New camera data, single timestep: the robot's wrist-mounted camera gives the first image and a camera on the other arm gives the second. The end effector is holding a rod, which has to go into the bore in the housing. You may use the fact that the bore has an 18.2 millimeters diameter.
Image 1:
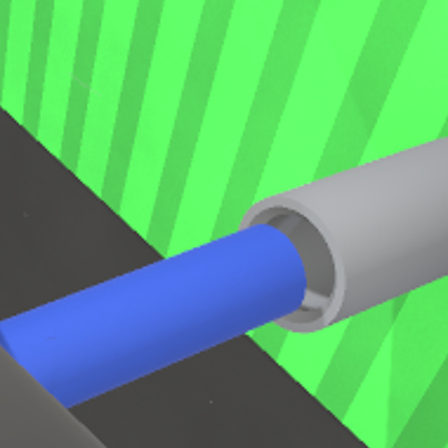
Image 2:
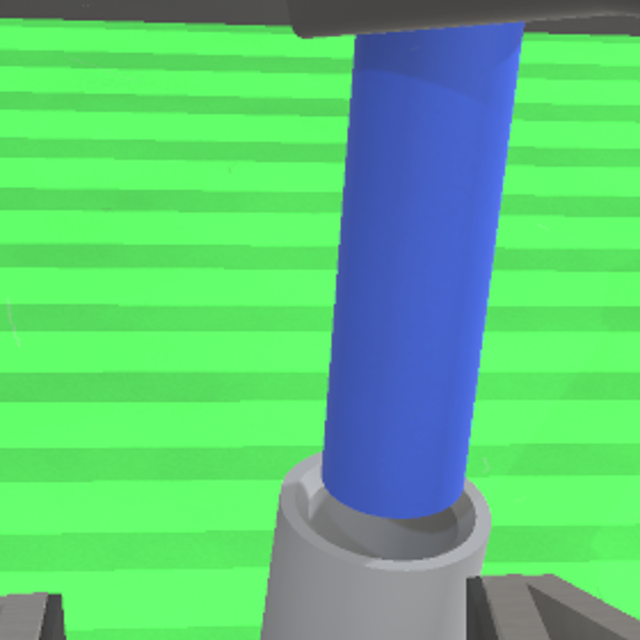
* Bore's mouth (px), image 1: (287, 265)
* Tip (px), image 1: (270, 269)
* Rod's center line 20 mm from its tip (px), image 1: (179, 306)
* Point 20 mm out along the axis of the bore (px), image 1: (201, 299)
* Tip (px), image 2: (392, 477)
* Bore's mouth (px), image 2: (385, 505)
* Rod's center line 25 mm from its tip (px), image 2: (412, 290)
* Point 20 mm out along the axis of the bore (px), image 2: (410, 362)
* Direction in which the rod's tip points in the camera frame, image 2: [-0.03, 0.81, 0.59]
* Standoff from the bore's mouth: 4 mm
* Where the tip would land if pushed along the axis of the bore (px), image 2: (387, 504)
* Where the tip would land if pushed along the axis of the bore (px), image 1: (286, 263)
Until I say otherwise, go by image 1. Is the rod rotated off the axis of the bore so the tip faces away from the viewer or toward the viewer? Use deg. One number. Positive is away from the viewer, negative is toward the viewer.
-3
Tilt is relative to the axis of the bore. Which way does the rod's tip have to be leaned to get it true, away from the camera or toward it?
Away
